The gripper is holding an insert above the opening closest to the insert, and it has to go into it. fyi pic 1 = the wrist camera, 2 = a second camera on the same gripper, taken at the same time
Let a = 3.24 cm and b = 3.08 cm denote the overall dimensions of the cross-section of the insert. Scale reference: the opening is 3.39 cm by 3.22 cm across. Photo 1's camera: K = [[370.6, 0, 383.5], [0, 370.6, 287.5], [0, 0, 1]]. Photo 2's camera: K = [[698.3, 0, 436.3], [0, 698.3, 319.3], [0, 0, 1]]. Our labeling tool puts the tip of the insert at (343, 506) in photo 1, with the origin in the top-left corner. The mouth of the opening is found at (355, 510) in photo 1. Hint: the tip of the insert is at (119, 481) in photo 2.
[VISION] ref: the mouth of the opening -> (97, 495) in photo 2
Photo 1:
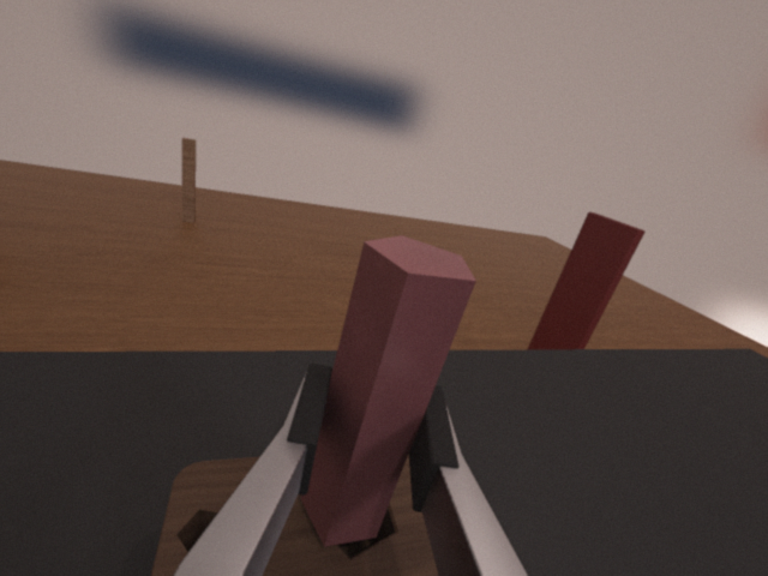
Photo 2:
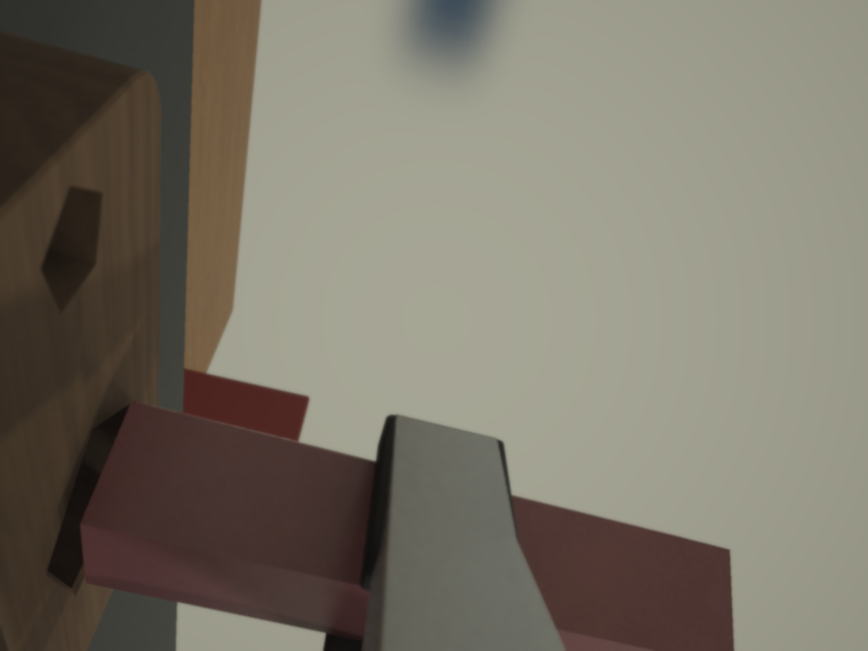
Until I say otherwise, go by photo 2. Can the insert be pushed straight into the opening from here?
Not yet. Turn the insert 16 degrees counterclockwise, as seen from its back end. Move the insert 3.0 mm down in the image and 5.2 mm away from the camera. Then guide it straight in.
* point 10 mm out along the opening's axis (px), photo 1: (360, 494)
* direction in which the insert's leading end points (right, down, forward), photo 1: [-0.25, 0.88, 0.40]
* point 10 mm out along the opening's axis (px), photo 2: (155, 507)
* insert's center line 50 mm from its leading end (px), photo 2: (397, 546)
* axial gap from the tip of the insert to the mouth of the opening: 3.9 mm
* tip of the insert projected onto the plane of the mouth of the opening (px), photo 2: (95, 477)
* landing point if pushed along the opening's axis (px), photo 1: (341, 512)
